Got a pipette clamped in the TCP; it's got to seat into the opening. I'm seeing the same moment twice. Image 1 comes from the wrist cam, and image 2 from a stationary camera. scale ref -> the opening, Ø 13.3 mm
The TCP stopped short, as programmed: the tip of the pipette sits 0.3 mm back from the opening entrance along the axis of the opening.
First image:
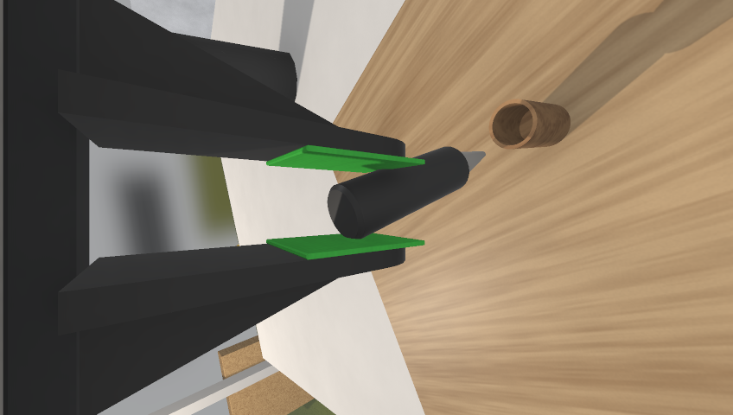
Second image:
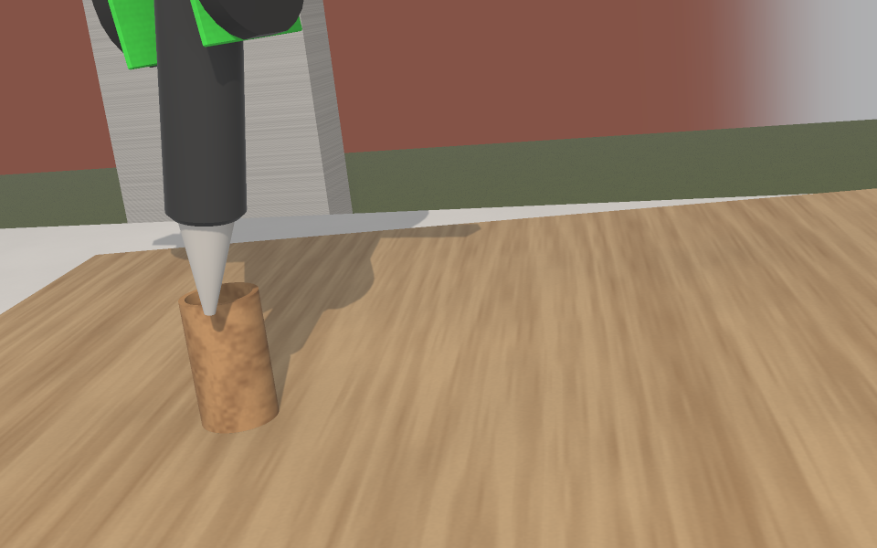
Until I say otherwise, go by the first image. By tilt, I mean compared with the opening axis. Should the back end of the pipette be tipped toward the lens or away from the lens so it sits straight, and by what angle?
Away from the lens, 1.9°
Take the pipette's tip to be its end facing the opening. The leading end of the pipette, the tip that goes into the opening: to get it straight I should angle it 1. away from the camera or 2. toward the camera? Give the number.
2
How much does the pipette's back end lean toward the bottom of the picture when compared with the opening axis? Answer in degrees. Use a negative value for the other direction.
10.6
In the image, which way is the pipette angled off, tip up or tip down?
Tip up
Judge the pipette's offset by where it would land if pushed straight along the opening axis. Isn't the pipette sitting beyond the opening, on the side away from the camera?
Yes
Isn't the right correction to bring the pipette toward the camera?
Yes
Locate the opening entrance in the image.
(511, 124)
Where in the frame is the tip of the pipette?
(483, 154)
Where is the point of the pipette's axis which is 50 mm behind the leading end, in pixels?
(379, 198)
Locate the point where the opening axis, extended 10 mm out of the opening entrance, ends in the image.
(494, 124)
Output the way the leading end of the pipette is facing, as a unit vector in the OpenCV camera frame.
[0.76, -0.33, 0.56]
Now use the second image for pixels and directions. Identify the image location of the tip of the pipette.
(209, 313)
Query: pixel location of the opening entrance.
(218, 294)
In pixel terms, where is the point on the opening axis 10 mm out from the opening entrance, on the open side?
(209, 245)
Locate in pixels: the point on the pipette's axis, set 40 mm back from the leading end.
(202, 98)
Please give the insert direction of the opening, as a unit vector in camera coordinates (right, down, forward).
[0.11, 0.95, 0.27]
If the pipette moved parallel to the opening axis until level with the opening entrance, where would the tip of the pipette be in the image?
(210, 315)
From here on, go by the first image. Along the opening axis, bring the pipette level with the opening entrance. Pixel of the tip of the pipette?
(483, 154)
